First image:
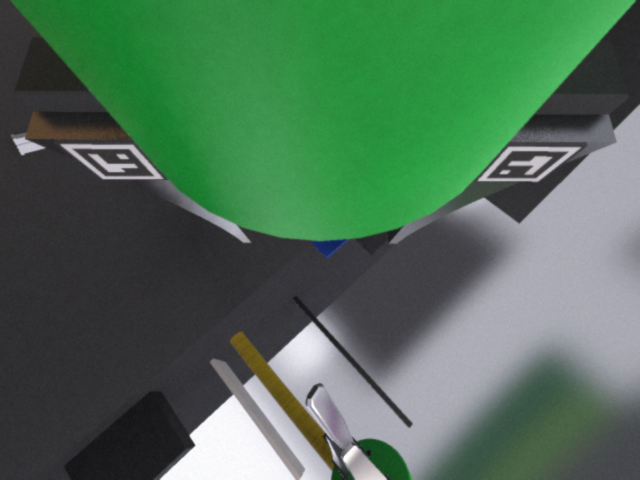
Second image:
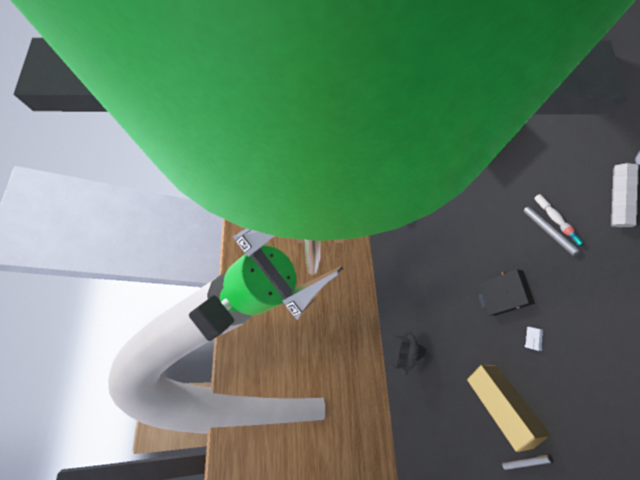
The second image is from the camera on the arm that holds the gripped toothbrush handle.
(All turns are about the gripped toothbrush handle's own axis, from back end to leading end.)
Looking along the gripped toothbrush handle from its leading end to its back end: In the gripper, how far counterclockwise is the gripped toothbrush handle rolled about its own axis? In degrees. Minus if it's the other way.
+15
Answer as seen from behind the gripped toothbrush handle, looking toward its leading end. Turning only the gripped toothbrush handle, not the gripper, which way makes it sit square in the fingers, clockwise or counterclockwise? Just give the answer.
counterclockwise
